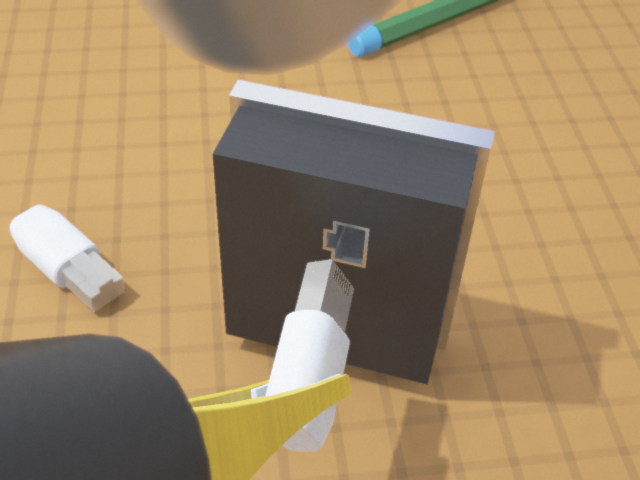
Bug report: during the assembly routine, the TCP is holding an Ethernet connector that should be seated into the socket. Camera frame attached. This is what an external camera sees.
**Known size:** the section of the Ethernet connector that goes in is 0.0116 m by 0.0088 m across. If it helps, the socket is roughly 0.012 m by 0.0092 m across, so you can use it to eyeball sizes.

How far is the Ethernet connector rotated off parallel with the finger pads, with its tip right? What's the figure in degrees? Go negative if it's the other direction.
-1

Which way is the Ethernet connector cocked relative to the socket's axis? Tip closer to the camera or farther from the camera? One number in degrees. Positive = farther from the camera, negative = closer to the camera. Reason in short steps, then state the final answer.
If it were straight, the Ethernet connector would be seen about 50° from end-on
It's seen about 56° from end-on
Its back end leans 56 - 50 = 6° farther from the camera, so its tip points closer to the camera
Answer: -6

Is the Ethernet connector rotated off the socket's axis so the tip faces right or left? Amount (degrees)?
Left, 6°

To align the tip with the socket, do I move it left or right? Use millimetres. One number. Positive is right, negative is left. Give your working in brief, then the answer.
Tip at (331, 274), socket at (349, 244)
Gap along the axis ≈ 8.1 mm
Pushed straight in, it lands at (340, 250)
Its miss has a component of 7.0 px left
Scale that way ≈ 4.19 px/mm
Offset = 7.0 / 4.19 = 1.7 mm
Answer: 1.7

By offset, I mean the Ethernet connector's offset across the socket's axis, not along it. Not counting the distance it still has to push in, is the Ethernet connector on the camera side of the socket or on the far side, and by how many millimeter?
On the far side, 3.2 mm.

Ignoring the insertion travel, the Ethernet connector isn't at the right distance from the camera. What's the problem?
It's too far from the camera.

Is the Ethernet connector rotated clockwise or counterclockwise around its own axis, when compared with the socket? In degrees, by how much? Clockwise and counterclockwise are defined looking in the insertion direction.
Counterclockwise, 28°

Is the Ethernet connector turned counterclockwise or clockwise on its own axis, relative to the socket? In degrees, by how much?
Counterclockwise, 28°
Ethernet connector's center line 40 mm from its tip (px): (294, 430)
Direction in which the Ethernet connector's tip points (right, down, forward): [0.20, -0.78, 0.59]
